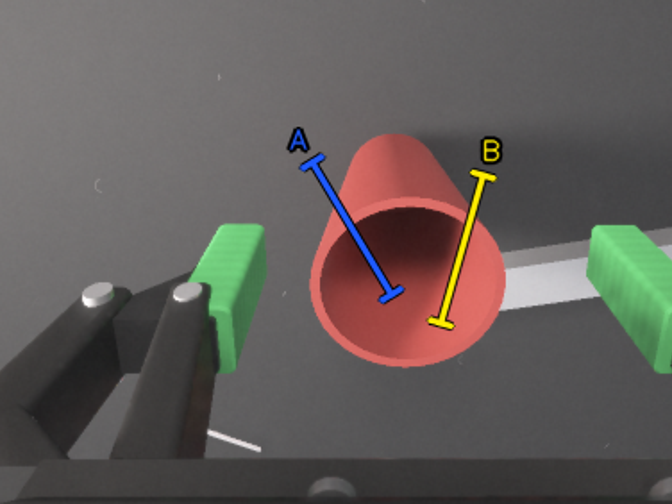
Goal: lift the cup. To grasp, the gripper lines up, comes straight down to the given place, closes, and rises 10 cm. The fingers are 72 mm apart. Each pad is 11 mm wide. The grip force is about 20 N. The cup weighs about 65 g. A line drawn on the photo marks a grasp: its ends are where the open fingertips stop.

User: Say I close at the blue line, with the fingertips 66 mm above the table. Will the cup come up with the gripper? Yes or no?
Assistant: No
